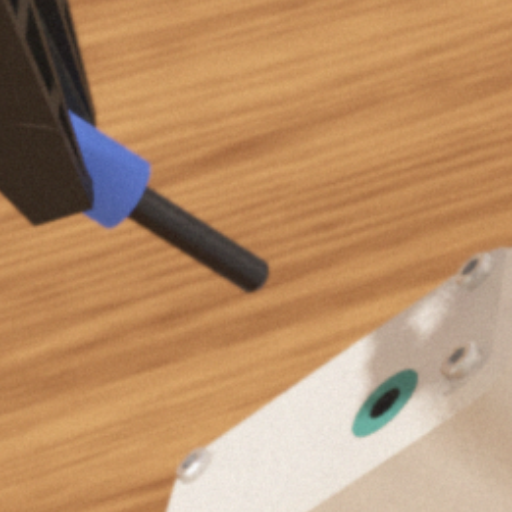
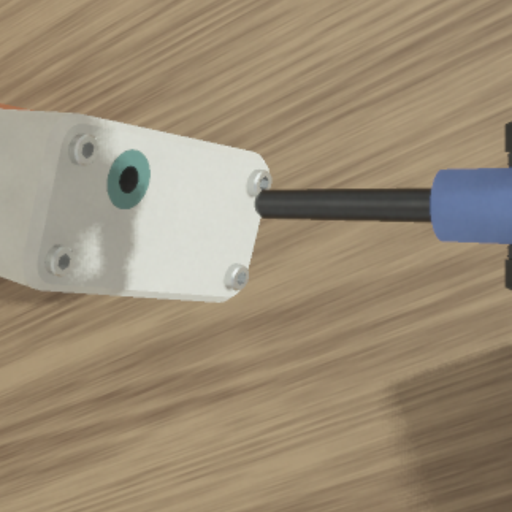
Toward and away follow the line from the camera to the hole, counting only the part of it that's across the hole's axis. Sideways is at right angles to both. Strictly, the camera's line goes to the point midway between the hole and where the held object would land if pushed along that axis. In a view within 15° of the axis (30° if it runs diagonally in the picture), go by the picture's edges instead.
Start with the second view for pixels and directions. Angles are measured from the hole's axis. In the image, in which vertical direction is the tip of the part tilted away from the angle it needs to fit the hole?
Down
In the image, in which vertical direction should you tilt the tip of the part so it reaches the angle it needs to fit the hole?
Up
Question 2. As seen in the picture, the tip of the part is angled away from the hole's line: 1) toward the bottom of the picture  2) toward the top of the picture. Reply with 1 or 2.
1
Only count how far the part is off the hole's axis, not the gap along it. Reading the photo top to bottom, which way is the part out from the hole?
Toward the bottom
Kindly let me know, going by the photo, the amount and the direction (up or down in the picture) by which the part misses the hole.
Down, 0.6 mm
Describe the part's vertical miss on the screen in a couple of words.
Too far down
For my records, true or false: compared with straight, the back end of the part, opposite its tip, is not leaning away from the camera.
False
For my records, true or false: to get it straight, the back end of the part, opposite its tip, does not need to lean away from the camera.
True
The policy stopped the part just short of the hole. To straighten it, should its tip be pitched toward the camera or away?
Its tip should be pitched away from the camera.
